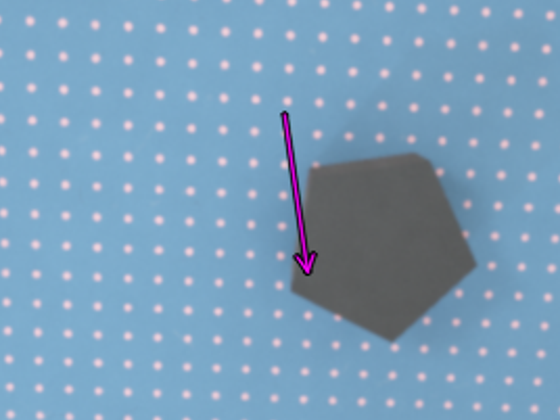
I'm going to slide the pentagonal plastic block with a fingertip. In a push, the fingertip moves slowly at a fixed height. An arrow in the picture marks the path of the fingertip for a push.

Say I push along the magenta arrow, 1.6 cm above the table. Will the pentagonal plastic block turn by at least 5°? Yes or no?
Yes

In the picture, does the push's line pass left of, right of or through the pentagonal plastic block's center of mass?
Left of it

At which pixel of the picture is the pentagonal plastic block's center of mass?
[375, 239]

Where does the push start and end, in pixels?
From [284, 114] to [307, 271]
